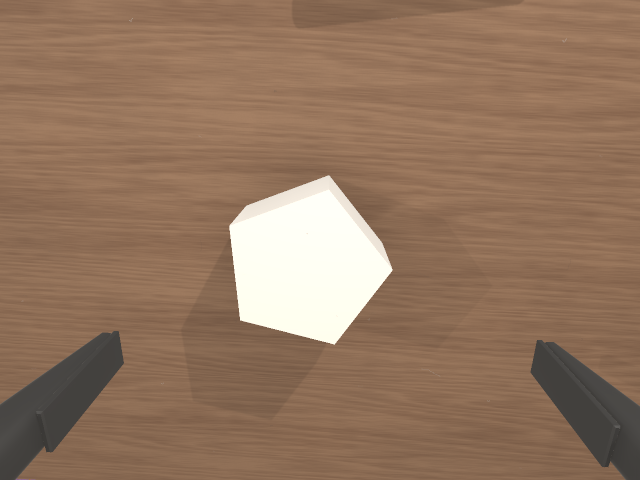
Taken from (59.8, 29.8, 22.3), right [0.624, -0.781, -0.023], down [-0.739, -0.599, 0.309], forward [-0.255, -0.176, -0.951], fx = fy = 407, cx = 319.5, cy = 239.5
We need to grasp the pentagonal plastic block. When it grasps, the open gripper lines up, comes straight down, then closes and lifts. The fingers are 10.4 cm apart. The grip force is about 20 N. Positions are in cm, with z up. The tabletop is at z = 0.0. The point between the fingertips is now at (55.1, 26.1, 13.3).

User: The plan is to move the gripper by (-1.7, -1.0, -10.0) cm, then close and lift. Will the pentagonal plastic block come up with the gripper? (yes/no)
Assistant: yes

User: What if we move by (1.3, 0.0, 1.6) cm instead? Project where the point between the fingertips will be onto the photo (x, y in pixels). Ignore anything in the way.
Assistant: (363, 352)

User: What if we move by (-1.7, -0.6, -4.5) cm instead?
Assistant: (308, 321)

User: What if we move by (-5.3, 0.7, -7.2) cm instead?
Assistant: (241, 329)

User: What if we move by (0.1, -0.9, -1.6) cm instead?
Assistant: (351, 336)

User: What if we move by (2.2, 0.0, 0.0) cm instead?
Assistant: (382, 290)

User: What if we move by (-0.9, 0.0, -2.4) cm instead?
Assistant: (307, 328)

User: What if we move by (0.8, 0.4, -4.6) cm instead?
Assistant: (332, 255)

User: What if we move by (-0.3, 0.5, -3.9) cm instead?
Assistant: (310, 285)
